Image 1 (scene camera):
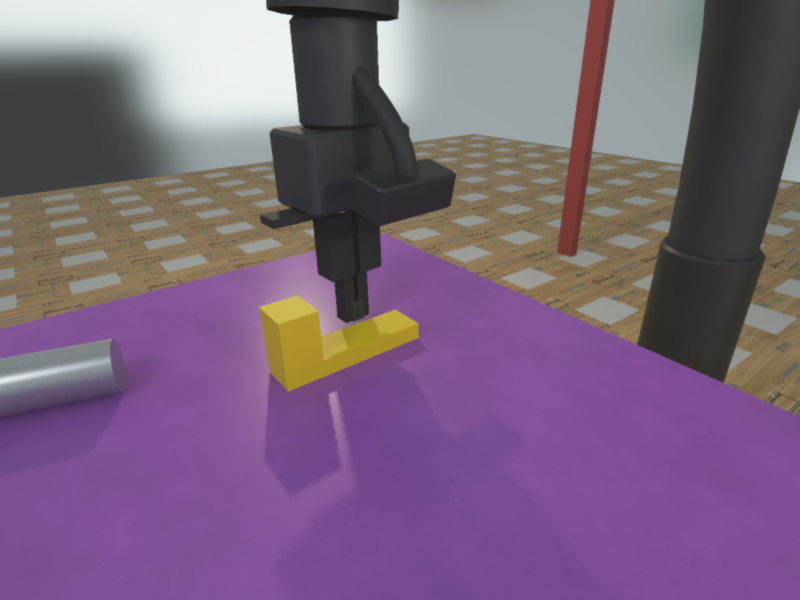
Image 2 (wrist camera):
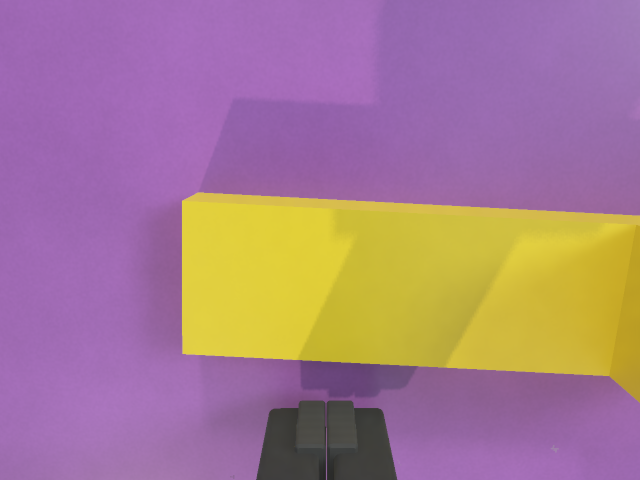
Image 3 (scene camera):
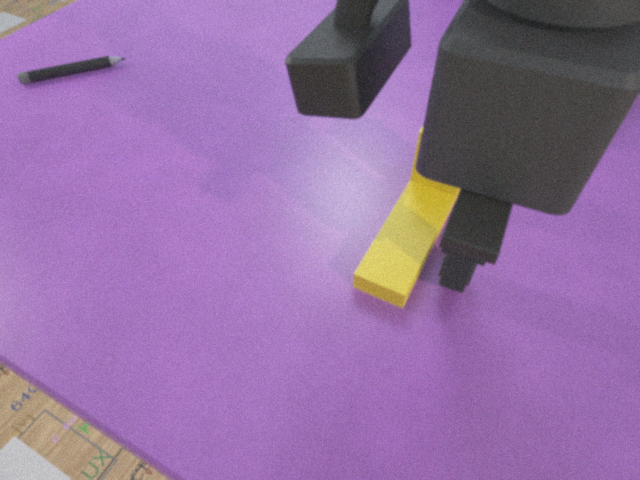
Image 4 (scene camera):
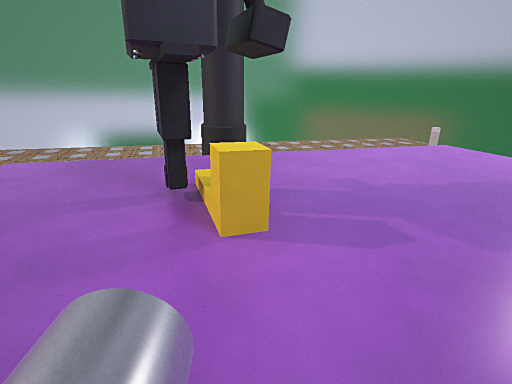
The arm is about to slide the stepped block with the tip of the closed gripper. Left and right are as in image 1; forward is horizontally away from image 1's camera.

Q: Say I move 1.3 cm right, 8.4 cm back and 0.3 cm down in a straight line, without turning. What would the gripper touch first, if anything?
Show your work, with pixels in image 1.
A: Path of the gripper's tip: (353, 316) to (363, 381)
Height above the table: 0.8 cm to 0.5 cm
After 1.2 cm, a finger hits the stepped block at (355, 329).
Answer: The stepped block
